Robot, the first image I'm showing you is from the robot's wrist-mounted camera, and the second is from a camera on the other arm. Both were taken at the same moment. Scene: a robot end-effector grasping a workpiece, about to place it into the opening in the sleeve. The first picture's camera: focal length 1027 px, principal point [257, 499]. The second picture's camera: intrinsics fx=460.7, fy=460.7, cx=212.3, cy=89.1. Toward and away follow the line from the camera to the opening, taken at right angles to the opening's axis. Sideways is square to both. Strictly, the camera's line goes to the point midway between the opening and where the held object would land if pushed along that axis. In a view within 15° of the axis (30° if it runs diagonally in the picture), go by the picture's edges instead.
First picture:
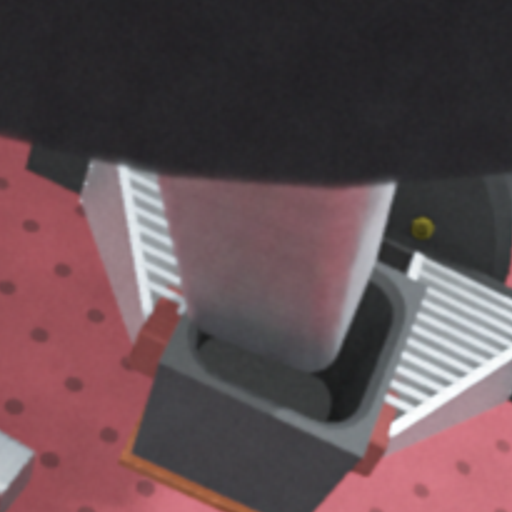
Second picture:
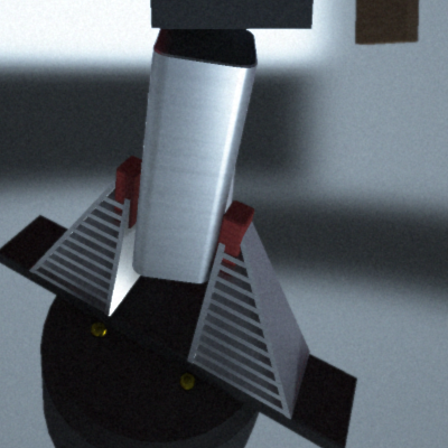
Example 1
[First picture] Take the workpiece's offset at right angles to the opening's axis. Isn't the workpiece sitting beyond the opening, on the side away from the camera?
Yes
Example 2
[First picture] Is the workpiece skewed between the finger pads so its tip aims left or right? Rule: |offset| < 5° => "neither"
neither
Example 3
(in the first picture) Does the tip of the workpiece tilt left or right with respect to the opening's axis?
right
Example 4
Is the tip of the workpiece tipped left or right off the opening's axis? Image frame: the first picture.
right
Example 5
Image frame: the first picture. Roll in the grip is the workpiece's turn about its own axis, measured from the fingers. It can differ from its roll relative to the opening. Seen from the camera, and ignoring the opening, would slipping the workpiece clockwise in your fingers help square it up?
No
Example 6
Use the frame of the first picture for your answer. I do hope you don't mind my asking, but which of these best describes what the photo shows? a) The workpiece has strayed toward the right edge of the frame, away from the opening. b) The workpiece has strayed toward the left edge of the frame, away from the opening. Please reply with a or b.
b
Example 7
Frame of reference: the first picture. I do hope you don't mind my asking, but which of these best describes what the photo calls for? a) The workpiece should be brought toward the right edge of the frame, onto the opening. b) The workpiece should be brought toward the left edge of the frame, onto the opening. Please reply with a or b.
a
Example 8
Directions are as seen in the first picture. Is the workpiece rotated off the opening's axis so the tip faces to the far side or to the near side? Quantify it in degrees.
15° to the far side
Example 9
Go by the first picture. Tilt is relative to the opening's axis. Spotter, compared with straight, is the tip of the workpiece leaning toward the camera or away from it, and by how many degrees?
Away from the camera, 15°
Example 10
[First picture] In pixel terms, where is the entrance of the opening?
[300, 322]
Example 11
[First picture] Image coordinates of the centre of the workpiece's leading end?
[281, 281]
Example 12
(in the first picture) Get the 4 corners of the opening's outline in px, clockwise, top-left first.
[251, 217], [406, 292], [351, 433], [185, 354]
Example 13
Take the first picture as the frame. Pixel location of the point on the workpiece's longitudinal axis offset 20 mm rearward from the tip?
[283, 225]
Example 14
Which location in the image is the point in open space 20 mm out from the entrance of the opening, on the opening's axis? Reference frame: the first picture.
[338, 252]
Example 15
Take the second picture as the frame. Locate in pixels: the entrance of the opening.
[229, 20]
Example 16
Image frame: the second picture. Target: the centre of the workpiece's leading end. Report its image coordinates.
[207, 39]
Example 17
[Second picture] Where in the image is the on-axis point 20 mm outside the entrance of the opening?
[228, 99]
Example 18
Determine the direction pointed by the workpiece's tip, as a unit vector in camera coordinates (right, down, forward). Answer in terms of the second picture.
[0.15, -0.86, -0.48]
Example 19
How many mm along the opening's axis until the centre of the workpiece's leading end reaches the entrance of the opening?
4 mm
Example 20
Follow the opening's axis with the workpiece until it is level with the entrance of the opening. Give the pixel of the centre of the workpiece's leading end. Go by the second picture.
[207, 21]
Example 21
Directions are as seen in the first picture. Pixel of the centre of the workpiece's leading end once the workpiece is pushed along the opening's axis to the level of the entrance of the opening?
[274, 295]
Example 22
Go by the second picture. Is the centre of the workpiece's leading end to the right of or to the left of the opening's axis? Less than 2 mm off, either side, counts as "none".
left
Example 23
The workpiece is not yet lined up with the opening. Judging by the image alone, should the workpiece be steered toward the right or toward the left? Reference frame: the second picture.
Toward the right
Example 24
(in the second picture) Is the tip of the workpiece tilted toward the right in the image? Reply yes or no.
yes
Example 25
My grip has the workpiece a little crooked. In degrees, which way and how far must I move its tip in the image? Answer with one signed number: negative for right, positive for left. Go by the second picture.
9°
